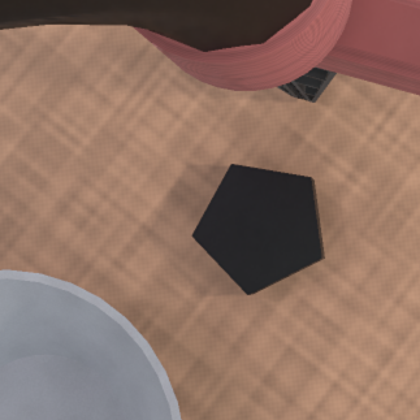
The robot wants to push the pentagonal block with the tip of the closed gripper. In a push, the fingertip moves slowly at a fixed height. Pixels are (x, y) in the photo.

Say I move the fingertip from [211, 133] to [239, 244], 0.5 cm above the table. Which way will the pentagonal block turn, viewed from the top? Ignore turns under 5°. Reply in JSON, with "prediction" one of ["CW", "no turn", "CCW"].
{"prediction": "CCW"}
